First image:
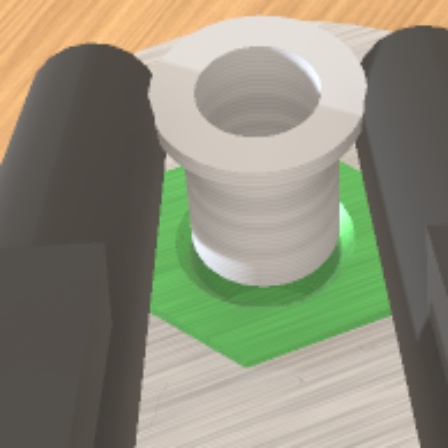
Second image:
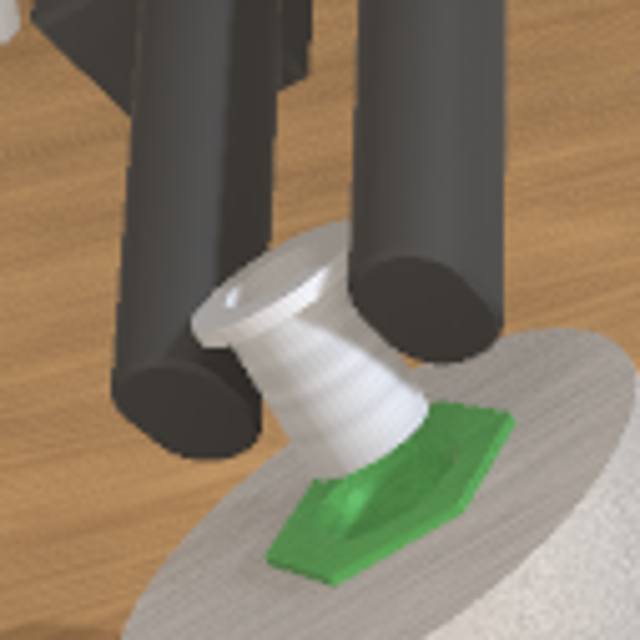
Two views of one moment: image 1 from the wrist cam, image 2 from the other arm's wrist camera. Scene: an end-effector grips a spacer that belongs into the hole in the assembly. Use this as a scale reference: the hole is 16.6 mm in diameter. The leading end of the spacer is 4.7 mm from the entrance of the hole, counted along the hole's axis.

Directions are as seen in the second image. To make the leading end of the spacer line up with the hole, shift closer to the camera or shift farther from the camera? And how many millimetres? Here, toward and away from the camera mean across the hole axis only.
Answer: closer, 2.3 mm

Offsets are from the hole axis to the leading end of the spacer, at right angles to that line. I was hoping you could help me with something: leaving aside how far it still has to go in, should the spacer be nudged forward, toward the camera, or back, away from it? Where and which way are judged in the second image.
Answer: forward

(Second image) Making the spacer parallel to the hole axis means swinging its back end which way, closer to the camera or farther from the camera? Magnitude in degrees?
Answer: closer, 3 deg
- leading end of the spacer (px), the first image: (265, 227)
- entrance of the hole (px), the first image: (265, 238)
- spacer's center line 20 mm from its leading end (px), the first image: (257, 93)
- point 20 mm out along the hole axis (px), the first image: (257, 101)
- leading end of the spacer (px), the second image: (369, 439)
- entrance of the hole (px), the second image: (385, 485)
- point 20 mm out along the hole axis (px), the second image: (288, 334)
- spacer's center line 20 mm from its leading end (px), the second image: (274, 279)
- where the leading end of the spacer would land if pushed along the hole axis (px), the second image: (390, 473)
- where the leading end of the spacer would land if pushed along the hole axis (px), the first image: (267, 256)

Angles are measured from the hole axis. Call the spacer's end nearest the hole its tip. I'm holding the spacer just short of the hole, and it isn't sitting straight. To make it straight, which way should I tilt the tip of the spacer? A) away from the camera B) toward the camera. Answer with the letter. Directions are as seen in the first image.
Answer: B

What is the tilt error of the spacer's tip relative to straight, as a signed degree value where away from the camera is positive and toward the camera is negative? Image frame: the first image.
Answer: +4°
